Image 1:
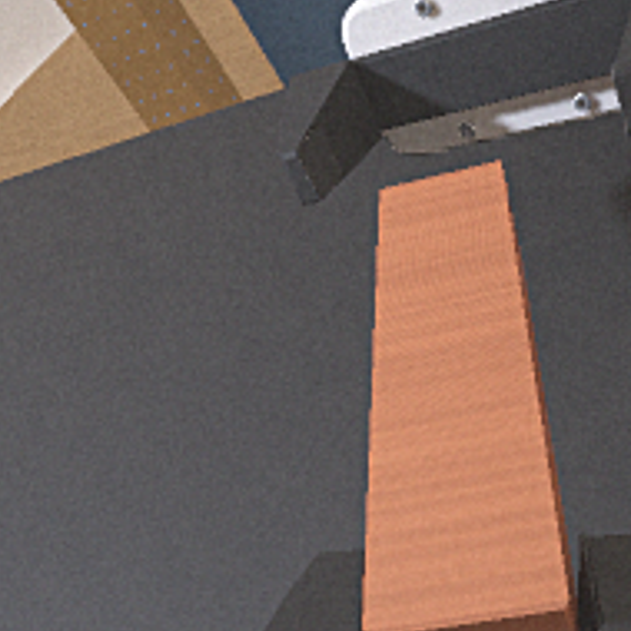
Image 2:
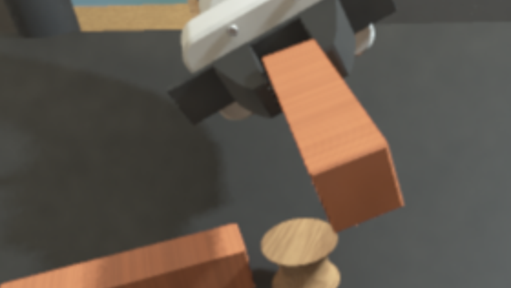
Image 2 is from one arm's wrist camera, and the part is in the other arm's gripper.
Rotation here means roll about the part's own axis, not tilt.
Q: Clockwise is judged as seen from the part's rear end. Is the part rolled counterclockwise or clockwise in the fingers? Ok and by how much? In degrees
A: 9.4° counterclockwise
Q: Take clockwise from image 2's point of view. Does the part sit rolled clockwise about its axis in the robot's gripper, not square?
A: yes
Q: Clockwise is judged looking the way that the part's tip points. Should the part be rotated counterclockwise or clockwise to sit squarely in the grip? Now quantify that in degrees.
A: 9.4° clockwise
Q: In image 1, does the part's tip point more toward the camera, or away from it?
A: away
